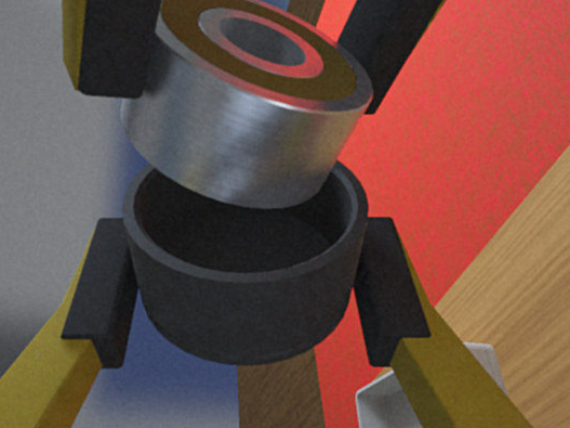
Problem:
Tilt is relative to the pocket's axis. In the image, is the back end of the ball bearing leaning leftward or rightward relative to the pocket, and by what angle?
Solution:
Rightward, 19°
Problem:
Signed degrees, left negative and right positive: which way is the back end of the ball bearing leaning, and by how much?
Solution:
+19°
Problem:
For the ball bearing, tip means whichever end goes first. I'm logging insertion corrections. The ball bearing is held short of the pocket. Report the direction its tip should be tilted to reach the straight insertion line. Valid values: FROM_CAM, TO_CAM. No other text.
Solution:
TO_CAM
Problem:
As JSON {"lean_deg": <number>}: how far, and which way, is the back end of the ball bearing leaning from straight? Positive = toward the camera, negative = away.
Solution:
{"lean_deg": 3}
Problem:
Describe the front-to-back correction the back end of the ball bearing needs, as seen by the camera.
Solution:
Leaning away from the camera
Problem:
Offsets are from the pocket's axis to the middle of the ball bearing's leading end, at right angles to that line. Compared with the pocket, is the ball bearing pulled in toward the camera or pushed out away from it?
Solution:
Pushed out
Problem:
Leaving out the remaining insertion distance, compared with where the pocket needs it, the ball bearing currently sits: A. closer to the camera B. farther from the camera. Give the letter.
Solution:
B
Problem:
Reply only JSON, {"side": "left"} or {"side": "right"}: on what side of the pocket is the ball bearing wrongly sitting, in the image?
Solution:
{"side": "left"}
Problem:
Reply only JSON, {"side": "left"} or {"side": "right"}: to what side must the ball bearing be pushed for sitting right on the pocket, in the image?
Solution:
{"side": "right"}
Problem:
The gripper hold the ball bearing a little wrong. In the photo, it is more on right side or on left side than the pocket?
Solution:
Left side
